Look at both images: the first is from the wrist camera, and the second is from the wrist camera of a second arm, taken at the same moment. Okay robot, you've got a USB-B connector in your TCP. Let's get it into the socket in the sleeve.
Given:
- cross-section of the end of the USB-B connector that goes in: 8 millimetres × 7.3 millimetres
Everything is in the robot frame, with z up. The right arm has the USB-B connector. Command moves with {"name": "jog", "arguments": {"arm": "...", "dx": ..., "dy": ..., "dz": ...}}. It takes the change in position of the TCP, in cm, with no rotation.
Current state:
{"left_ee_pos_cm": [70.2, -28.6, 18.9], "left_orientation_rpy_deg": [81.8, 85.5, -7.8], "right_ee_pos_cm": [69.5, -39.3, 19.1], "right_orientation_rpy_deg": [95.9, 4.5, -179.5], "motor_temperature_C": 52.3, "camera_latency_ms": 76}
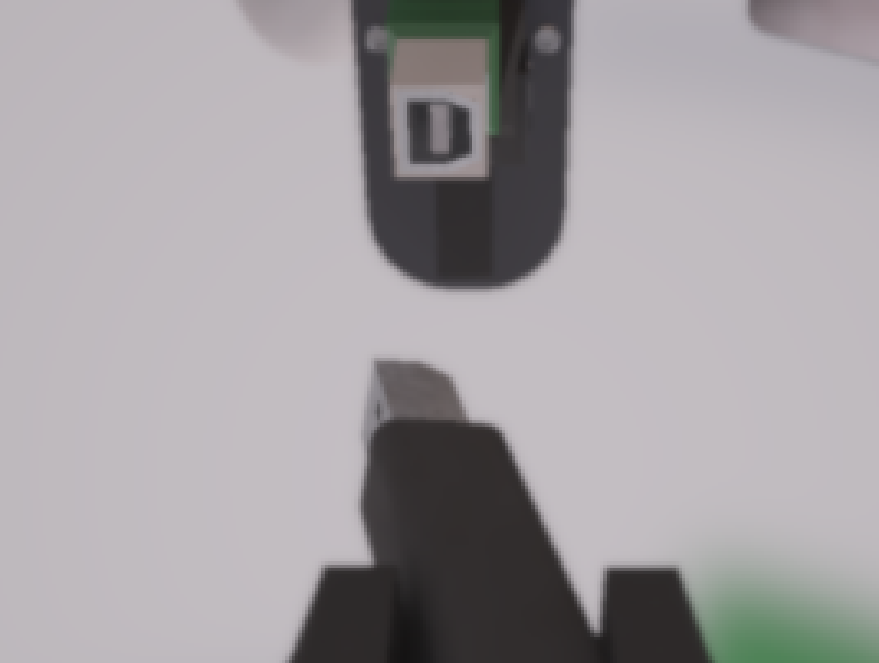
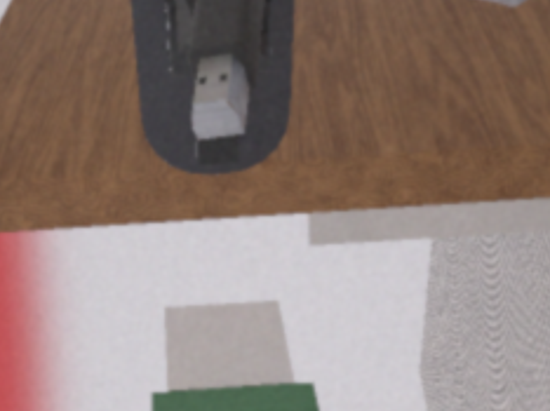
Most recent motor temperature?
52.3 C
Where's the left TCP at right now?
[70.2, -28.6, 18.9]
